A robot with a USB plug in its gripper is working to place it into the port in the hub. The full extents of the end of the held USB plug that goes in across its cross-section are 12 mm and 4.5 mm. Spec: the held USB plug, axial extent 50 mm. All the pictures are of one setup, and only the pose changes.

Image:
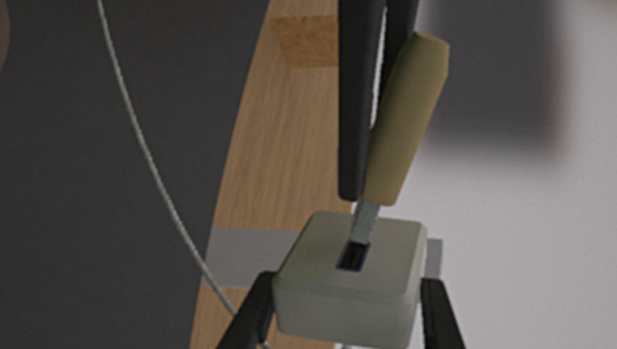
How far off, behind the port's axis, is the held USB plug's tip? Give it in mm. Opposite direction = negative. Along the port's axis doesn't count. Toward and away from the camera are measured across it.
4.4

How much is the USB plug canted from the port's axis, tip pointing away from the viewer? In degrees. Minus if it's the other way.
-2

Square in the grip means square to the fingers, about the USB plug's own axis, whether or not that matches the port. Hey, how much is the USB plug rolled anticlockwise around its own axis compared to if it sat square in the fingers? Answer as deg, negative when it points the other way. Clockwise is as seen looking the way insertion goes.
14

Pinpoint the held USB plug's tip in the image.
(358, 230)

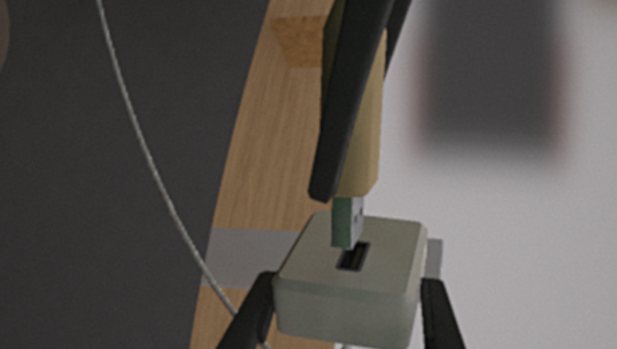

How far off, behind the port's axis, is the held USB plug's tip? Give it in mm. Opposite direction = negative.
-10.6

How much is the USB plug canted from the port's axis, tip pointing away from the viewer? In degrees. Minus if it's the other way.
-10

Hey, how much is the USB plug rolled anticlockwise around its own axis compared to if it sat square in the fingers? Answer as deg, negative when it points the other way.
0

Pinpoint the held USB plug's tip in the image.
(347, 239)

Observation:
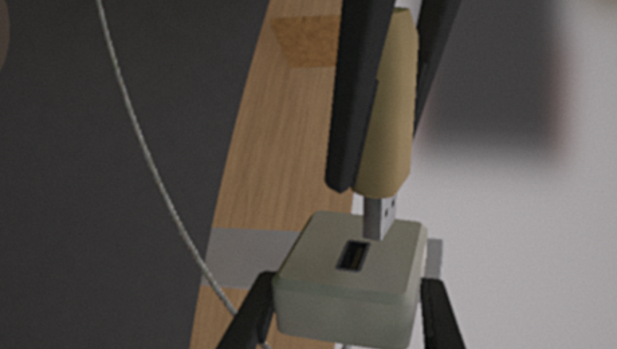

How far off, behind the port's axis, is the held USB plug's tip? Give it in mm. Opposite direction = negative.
-1.2

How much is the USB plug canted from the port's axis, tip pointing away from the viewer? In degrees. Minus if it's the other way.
0

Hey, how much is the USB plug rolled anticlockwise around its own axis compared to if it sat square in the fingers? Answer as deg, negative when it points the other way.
13

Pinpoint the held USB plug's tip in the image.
(379, 227)

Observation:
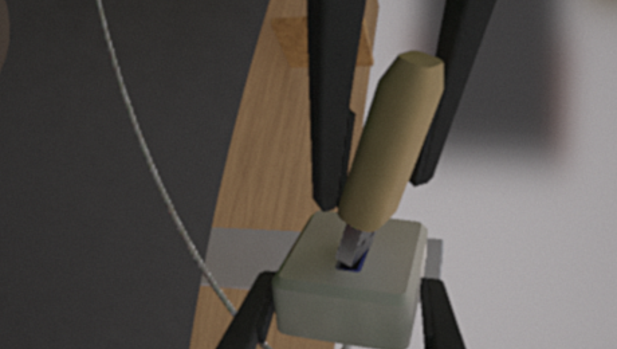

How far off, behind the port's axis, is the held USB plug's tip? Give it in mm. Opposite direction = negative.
0.1

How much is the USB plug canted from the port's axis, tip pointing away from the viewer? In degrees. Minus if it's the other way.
4

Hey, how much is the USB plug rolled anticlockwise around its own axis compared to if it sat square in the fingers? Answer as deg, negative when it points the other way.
30

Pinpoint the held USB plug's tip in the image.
(353, 251)

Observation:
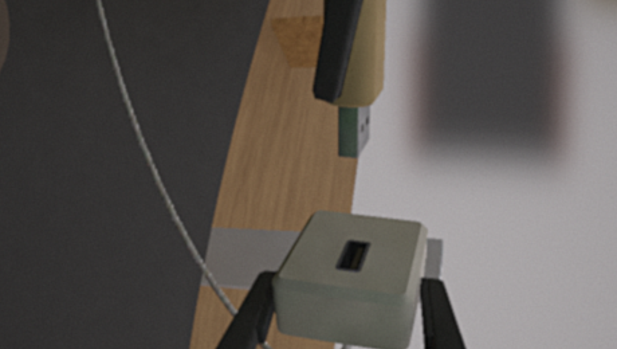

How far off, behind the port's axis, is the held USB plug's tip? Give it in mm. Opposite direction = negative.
0.0

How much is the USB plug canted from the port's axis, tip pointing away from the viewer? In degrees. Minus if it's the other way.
0

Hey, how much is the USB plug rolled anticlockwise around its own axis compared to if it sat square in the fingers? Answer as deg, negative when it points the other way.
0

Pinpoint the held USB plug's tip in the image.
(354, 147)

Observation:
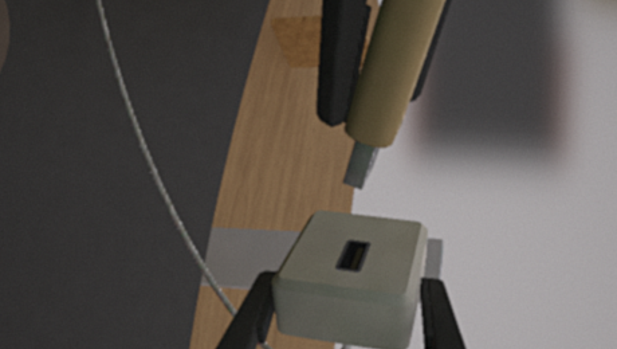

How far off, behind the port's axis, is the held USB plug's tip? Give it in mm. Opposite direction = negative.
-1.4

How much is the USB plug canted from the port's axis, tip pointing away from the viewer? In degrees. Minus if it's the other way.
7

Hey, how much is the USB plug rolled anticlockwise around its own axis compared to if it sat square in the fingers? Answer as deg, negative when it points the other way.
29

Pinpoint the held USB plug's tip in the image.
(358, 174)

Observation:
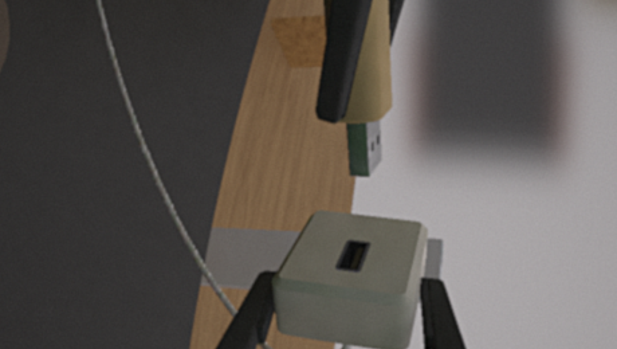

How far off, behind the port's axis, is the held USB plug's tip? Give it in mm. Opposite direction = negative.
-3.6

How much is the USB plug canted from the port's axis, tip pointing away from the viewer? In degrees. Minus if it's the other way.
-6

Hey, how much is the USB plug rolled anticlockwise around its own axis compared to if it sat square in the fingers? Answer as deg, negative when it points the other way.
4

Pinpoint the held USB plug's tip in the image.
(366, 168)

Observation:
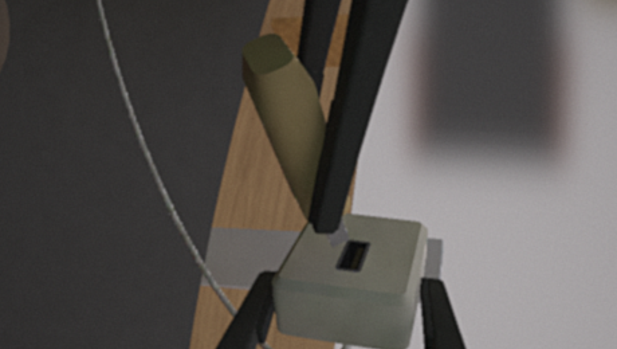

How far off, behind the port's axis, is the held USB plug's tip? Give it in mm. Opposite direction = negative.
-0.3

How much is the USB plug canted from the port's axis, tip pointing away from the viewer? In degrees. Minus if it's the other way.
23

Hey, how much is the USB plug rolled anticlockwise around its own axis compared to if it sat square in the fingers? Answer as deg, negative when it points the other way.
2

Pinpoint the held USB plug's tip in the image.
(331, 226)
